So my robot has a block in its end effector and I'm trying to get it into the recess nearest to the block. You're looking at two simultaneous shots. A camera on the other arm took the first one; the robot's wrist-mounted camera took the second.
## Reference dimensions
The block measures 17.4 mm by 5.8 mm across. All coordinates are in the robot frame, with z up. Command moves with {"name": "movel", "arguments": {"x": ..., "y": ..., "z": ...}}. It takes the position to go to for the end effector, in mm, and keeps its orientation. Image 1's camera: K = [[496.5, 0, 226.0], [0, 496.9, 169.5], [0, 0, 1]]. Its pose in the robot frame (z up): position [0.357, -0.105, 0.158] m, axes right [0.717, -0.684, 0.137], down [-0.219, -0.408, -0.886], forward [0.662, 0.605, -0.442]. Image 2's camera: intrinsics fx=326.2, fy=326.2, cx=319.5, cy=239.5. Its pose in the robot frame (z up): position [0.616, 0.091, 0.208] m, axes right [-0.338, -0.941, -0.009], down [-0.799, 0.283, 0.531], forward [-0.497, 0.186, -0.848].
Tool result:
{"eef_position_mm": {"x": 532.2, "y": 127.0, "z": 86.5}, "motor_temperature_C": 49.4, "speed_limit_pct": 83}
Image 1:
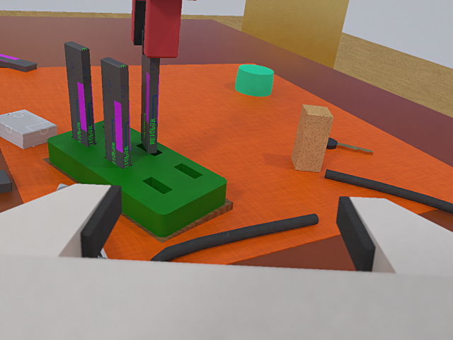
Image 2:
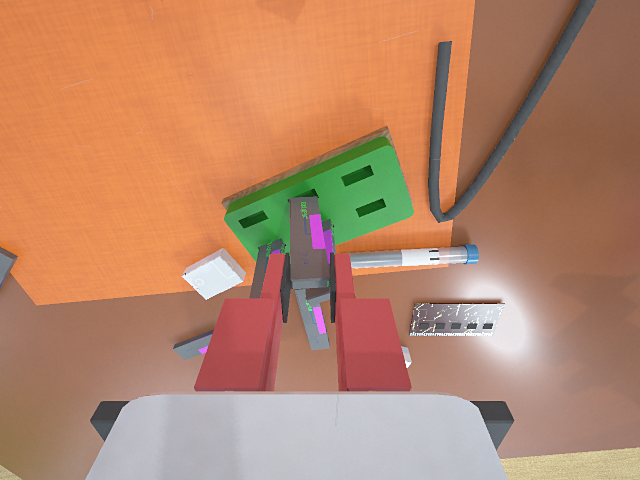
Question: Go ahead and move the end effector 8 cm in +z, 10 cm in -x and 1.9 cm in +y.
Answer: {"name": "movel", "arguments": {"x": 432.2, "y": 146.0, "z": 166.5}}
